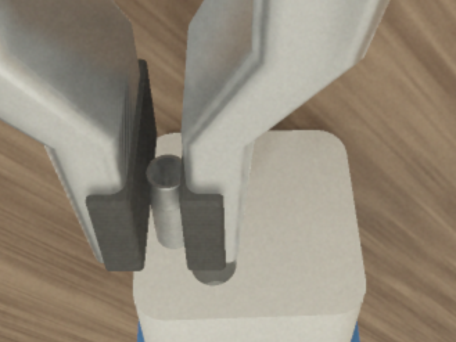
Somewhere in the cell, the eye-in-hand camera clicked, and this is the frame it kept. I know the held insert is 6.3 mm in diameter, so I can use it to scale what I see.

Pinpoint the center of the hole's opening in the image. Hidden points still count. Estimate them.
[213, 263]
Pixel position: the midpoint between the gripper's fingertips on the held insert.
[171, 197]
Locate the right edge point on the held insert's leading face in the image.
[193, 229]
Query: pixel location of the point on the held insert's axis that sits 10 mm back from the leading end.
[170, 200]
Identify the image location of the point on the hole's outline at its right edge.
[236, 260]
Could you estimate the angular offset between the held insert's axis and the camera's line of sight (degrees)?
29
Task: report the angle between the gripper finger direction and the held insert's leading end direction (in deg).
0
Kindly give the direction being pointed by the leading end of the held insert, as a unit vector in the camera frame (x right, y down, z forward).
[-0.02, 0.68, 0.73]
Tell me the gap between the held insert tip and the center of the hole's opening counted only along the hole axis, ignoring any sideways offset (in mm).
10.5
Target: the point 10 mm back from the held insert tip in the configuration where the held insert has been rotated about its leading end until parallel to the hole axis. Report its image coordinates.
[170, 200]
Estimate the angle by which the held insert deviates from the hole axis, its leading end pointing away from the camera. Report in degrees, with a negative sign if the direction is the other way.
0
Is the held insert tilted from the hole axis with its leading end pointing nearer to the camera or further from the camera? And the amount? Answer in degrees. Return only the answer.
0 degrees
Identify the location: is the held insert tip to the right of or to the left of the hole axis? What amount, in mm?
6.1 mm left
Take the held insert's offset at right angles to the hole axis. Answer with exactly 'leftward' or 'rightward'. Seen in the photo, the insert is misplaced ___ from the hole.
leftward
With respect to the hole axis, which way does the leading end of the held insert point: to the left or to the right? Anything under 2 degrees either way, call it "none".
none
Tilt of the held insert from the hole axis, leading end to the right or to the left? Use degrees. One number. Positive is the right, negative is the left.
0
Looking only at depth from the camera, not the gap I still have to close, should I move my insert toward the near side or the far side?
Toward the near side.
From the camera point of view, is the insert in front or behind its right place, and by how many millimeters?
Behind, 1.5 mm
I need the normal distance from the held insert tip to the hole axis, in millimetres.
6.2
